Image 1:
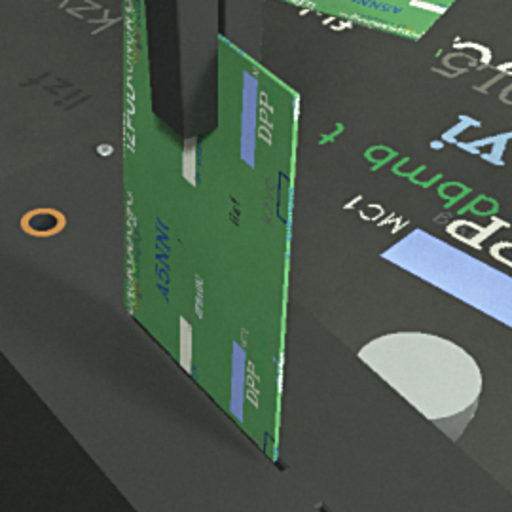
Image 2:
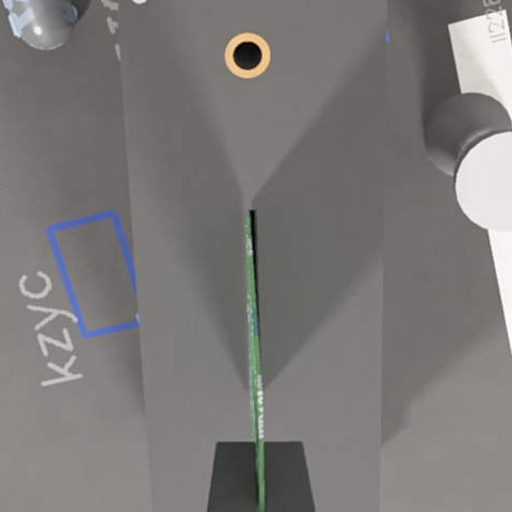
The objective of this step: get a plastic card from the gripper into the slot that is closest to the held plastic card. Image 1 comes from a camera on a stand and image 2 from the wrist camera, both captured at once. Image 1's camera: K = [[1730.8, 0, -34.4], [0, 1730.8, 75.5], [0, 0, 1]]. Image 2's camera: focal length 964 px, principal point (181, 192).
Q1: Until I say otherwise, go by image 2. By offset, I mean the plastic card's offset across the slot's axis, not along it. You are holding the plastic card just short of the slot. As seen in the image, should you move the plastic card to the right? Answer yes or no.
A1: Yes
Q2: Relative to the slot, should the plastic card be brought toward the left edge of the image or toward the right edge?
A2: It should be brought toward the right edge.
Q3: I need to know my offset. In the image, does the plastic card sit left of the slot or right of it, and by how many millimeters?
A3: Left of it, 1.3 mm
